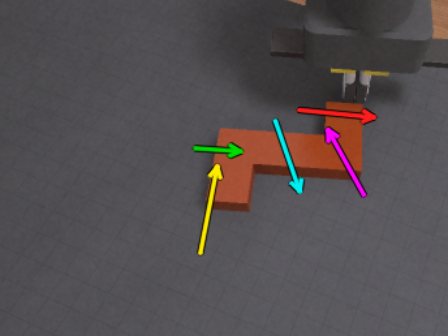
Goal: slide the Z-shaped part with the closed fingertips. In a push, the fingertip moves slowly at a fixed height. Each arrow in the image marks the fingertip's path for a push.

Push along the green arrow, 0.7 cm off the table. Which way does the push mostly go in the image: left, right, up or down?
right

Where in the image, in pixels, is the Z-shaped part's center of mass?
[289, 154]

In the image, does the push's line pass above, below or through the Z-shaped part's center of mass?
Through it

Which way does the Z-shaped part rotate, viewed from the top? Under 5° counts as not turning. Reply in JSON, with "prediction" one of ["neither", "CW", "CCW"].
{"prediction": "neither"}
